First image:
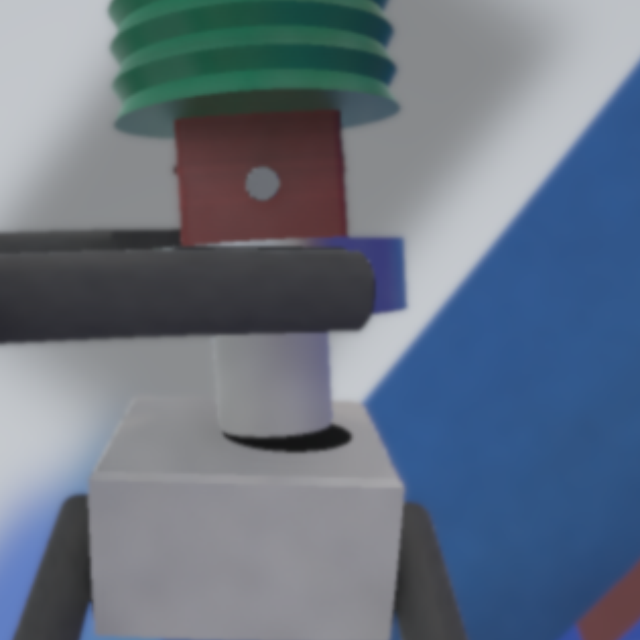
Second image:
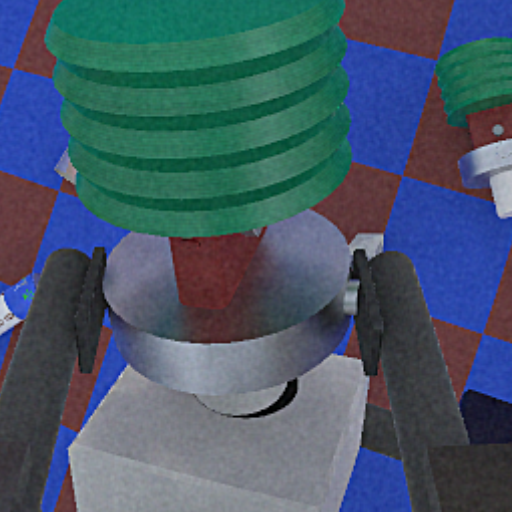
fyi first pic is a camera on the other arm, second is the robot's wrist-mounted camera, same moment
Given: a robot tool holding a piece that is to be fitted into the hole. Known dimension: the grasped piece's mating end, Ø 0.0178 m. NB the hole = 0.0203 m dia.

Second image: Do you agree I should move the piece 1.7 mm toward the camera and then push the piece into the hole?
Not yet. That move goes the wrong way. Swing the piece's tail end 6.1° right and 3.3° away from the camera, pivoting on its leading end. Shift the piece 1.7 mm away from the camera. Then guide it straight in.
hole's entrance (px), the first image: (287, 433)
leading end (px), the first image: (275, 425)
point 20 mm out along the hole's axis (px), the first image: (292, 305)
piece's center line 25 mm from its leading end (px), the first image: (266, 263)
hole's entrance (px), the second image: (245, 382)
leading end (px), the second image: (240, 383)
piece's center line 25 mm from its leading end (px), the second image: (227, 276)
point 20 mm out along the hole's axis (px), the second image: (247, 295)
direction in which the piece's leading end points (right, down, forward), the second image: [0.11, 0.86, 0.50]
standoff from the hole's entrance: 1.2 mm
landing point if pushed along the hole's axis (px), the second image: (240, 387)
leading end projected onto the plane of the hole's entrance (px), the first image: (275, 432)
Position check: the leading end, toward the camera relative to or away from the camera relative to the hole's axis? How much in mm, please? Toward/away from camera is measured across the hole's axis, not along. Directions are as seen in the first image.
away, 0.3 mm
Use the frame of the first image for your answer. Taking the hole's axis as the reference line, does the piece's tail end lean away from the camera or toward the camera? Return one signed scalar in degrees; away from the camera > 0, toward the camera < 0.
4.6
